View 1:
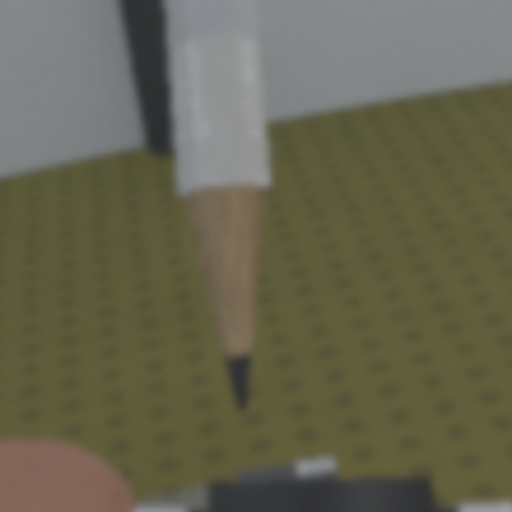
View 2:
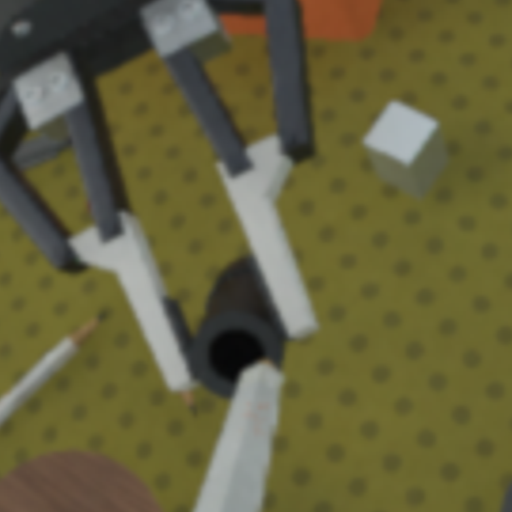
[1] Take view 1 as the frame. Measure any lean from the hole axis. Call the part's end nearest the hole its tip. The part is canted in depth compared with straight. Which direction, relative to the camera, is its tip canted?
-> Away from the camera
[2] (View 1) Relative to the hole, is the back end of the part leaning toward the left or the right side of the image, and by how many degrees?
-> Toward the left side, 4 degrees
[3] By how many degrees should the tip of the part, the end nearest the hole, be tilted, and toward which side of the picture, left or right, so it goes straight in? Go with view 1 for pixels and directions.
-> 4° to the left
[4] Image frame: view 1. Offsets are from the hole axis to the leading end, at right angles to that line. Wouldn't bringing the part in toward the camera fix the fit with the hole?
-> Yes
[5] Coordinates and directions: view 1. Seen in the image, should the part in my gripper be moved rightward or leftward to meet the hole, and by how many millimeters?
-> Rightward, 8.0 mm
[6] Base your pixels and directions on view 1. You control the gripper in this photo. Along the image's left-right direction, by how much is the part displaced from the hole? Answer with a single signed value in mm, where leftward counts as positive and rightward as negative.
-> +8.0 mm
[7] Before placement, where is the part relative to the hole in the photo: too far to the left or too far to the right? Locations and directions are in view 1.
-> It's too far to the left.
